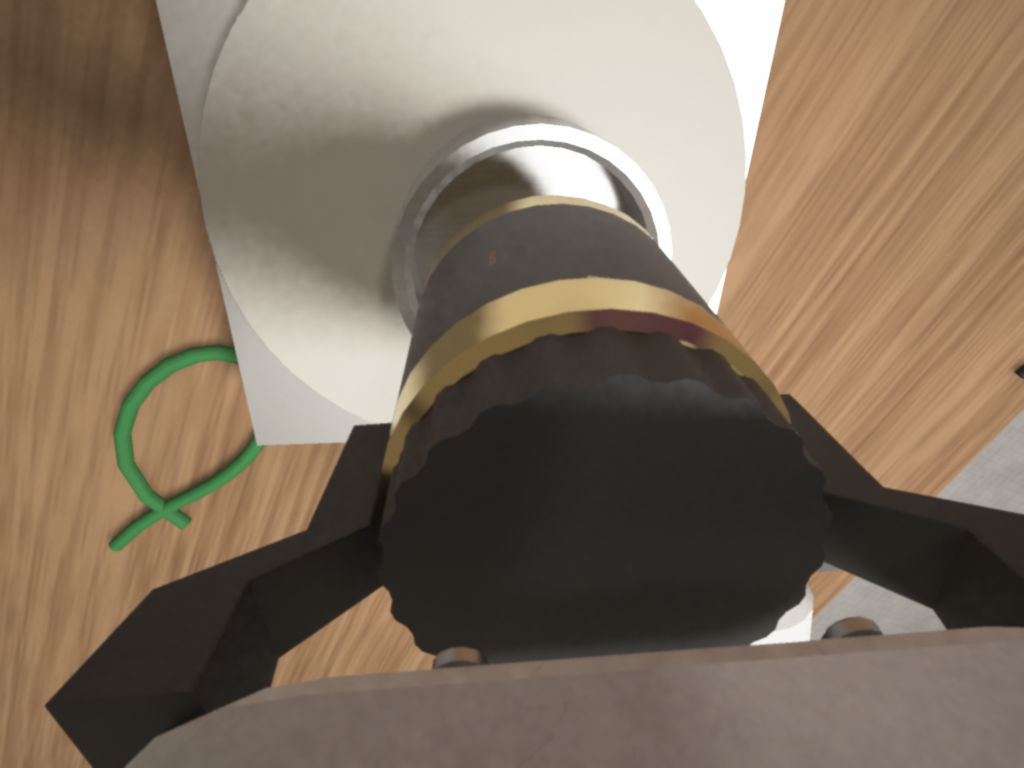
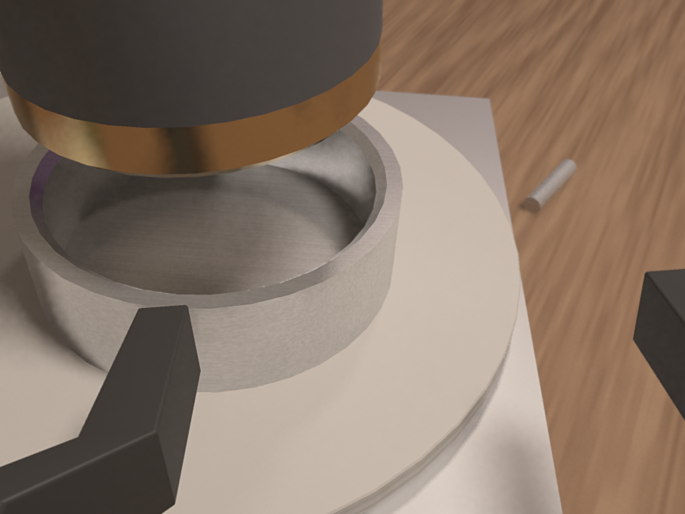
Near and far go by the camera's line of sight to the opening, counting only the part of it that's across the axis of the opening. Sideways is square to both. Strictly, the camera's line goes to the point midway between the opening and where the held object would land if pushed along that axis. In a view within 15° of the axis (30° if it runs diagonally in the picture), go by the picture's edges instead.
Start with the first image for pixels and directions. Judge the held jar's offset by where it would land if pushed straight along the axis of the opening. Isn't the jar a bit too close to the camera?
No
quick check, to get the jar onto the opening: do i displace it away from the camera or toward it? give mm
toward the camera, 4 mm
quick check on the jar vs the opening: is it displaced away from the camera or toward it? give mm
away from the camera, 4 mm
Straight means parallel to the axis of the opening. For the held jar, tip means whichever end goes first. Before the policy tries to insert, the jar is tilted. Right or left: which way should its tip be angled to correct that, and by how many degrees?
Left, 3 degrees
